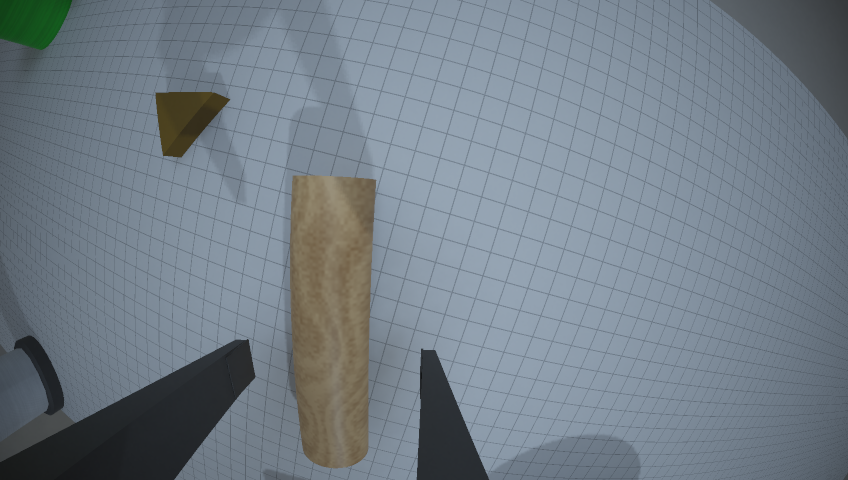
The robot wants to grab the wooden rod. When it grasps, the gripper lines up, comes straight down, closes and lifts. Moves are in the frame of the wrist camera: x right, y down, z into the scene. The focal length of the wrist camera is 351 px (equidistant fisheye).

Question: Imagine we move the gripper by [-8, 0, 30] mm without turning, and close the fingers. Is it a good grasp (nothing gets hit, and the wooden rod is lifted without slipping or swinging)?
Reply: No
